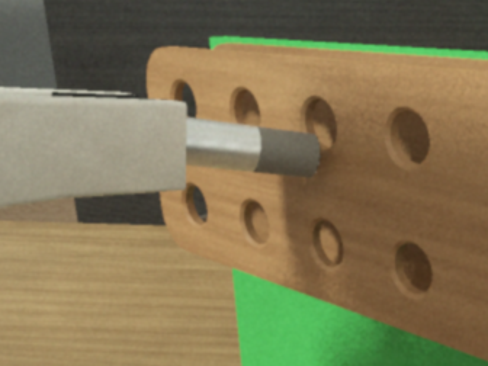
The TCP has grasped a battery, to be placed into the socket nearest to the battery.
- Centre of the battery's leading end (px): (312, 156)
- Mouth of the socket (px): (317, 124)
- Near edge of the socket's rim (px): (333, 121)
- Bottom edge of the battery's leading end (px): (311, 177)
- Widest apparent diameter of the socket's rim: 51 px
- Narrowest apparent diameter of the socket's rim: 31 px
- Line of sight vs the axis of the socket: 52°
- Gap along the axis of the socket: 2 mm
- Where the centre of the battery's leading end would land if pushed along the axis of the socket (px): (318, 154)
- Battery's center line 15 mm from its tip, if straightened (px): (259, 166)
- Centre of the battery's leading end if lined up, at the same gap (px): (311, 125)
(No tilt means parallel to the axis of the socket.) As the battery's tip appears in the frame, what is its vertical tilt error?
Tip tilted down
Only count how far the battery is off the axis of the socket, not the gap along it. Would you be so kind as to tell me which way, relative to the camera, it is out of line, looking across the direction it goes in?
Away from the camera
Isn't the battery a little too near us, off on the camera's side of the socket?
No
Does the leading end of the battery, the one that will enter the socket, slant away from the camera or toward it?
toward
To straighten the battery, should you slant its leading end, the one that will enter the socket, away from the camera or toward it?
away
